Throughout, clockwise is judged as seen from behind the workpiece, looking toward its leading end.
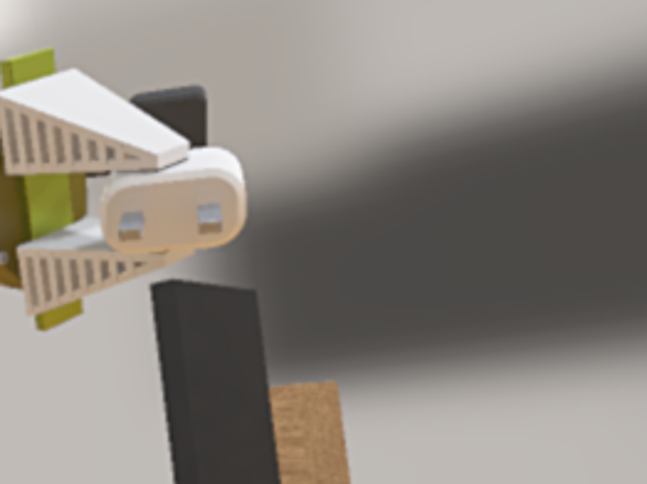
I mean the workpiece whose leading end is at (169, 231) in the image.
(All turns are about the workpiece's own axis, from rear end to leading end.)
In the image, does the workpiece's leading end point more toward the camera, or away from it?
Toward
